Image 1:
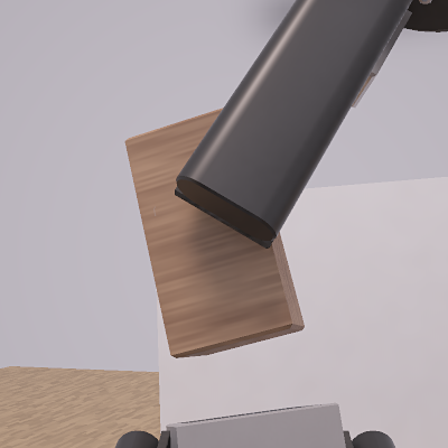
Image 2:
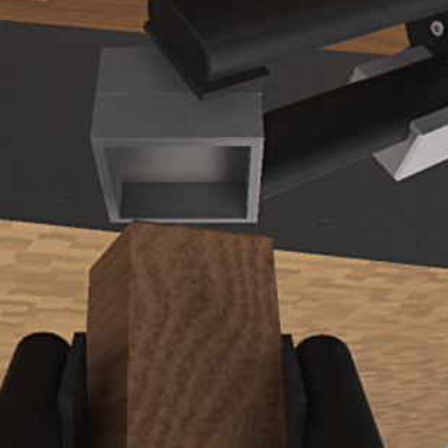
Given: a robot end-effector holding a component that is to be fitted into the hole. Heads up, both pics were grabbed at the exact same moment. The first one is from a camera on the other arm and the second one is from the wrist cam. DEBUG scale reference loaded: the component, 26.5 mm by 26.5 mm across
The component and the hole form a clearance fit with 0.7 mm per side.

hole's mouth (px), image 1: [244, 414]
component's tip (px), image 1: [244, 343]
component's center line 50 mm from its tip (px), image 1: [196, 143]
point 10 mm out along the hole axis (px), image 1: [238, 368]
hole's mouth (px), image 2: [180, 185]
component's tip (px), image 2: [176, 250]
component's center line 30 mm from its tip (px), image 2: [179, 425]
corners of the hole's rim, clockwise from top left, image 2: [103, 146], [251, 146], [247, 218], [119, 218]
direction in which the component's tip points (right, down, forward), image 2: [-0.02, -0.85, 0.53]
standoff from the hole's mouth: 15.5 mm
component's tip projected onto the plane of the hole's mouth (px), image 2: [178, 179]
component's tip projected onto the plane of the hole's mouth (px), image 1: [253, 413]
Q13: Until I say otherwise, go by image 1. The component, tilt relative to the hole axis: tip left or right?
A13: right
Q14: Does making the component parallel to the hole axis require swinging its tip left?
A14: yes
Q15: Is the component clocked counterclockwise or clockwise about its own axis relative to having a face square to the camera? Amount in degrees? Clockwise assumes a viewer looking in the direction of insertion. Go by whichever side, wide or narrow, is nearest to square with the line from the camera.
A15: clockwise, 11 degrees
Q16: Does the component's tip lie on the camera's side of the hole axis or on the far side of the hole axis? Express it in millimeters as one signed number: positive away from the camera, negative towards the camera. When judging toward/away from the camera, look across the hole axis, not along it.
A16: 0.6
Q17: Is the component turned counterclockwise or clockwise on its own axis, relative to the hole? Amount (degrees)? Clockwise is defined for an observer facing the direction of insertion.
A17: clockwise, 24 degrees
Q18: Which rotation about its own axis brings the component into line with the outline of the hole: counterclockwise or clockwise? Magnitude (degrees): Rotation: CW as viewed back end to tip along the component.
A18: counterclockwise, 24 degrees
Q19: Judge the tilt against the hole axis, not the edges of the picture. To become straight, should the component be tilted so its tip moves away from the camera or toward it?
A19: It should be tilted so its tip moves toward the camera.
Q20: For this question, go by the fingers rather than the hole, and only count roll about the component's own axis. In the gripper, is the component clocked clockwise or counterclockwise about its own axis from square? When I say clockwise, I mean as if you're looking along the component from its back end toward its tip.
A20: clockwise
